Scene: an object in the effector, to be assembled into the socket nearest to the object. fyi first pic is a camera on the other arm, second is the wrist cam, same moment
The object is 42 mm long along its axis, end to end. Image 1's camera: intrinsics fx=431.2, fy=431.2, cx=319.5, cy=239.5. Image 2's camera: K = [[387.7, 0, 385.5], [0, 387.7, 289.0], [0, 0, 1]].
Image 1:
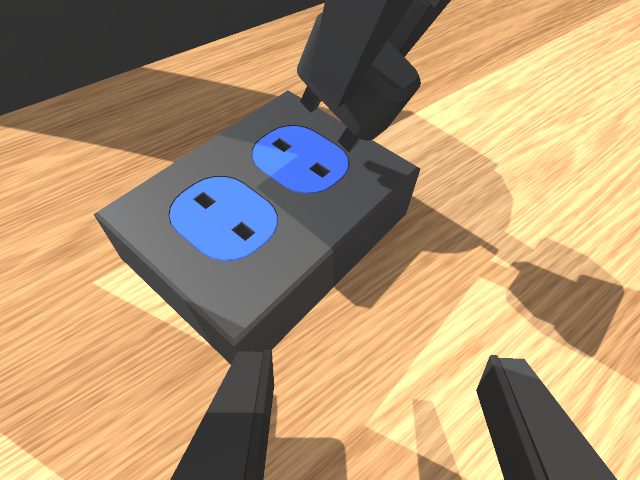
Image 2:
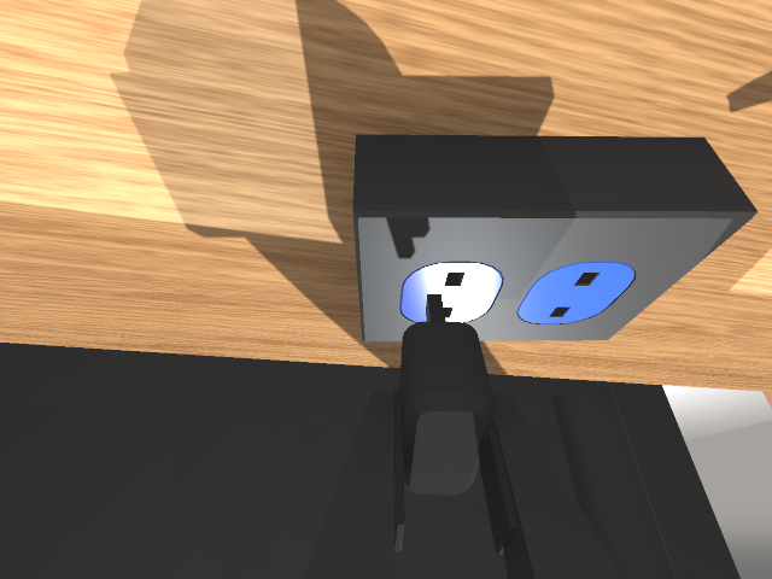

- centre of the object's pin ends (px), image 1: [326, 125]
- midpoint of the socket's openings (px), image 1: [300, 157]
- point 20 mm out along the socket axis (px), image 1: [300, 119]
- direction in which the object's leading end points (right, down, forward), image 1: [-0.33, 0.36, 0.87]
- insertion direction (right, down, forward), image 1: [-0.04, 0.58, 0.82]
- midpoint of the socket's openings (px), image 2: [448, 297]
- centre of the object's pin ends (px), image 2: [429, 329]
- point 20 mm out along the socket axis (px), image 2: [455, 351]
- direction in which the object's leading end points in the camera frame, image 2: [0.01, -0.60, 0.80]
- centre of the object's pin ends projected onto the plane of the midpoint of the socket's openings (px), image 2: [426, 287]
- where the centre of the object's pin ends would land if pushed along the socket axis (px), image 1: [325, 154]

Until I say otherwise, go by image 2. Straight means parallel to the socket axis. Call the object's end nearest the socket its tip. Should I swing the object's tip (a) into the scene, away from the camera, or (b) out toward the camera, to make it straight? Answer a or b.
b

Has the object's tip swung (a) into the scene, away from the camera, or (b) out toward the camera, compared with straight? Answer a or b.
a

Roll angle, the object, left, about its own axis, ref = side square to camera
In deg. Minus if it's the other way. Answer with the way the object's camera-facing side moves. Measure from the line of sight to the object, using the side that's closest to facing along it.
-10

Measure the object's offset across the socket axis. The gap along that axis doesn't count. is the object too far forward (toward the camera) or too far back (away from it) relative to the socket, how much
too far forward, 7.9 mm

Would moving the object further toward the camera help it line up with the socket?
No

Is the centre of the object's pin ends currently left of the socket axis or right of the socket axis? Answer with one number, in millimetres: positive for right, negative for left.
-7.3

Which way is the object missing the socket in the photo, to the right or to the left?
It's missing it to the left.
